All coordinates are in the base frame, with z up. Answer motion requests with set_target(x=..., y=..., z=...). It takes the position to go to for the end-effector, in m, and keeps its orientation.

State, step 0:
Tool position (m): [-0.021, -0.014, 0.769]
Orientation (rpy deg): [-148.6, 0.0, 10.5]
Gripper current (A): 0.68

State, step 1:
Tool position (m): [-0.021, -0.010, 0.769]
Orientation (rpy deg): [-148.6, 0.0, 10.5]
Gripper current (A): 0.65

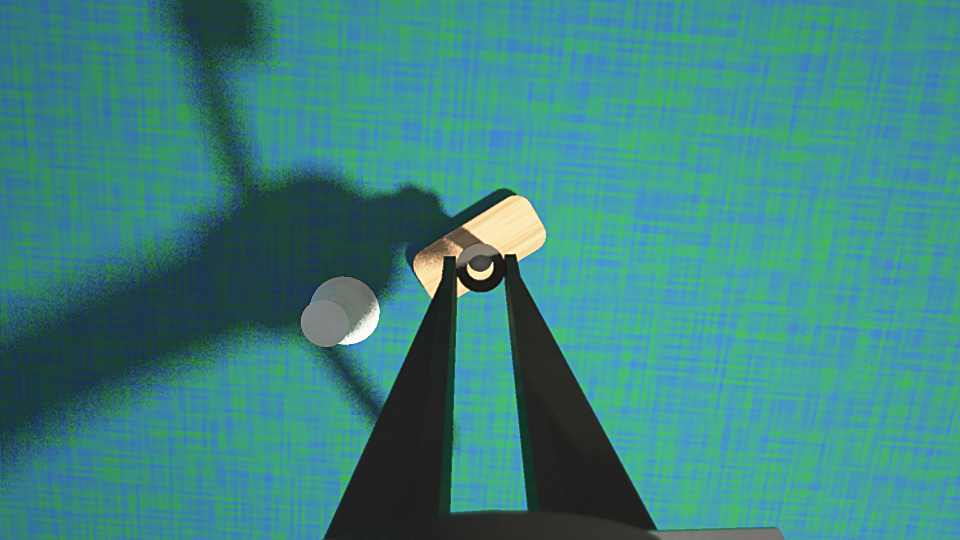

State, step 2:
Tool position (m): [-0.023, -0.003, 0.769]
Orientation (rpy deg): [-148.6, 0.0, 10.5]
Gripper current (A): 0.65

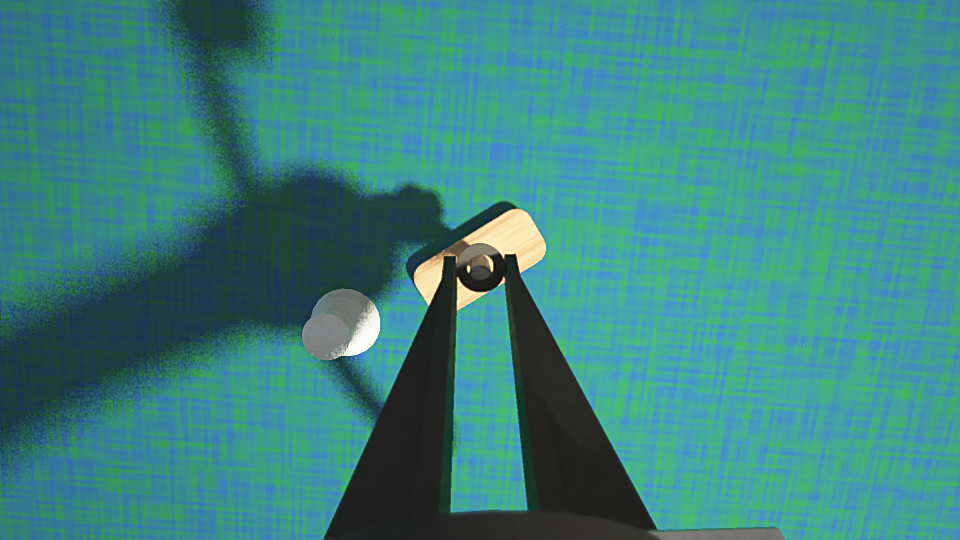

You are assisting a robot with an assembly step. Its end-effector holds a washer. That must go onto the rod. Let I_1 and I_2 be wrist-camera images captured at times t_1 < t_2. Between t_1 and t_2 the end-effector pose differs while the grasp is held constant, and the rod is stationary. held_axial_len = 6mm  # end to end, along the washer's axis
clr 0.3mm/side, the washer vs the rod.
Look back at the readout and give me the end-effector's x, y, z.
[-0.023, -0.003, 0.769]
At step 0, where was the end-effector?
[-0.021, -0.014, 0.769]
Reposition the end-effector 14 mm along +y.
set_target(x=-0.023, y=0.011, z=0.769)
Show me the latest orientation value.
[-148.6, 0.0, 10.5]
